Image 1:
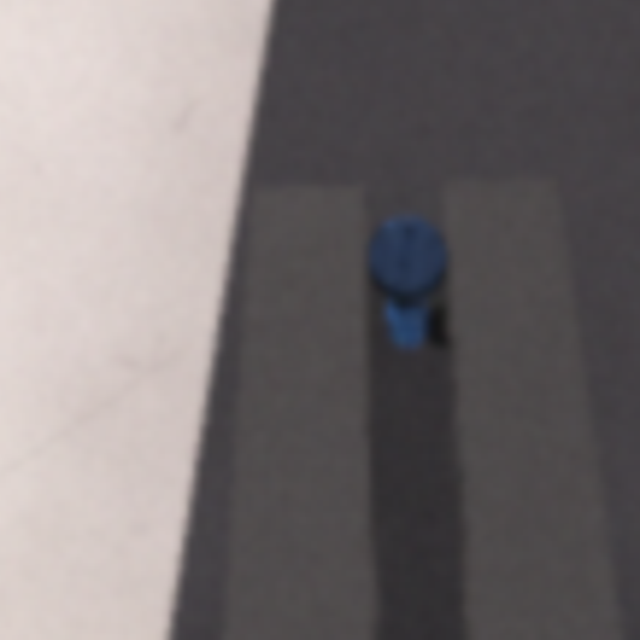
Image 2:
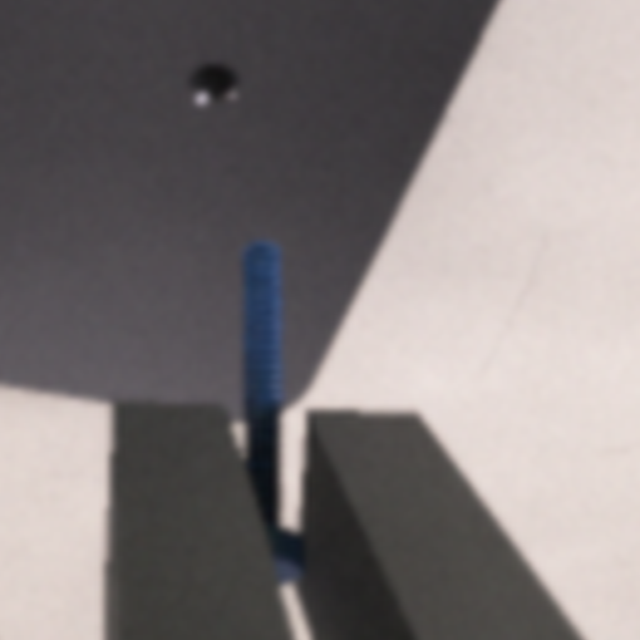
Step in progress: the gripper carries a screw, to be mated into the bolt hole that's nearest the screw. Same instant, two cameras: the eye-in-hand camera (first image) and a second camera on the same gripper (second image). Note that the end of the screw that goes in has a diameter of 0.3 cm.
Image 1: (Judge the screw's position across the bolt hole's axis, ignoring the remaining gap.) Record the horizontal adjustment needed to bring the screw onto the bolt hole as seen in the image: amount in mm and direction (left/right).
3.2 mm right
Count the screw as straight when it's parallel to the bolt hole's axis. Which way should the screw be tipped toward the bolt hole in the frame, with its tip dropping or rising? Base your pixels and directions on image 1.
rising
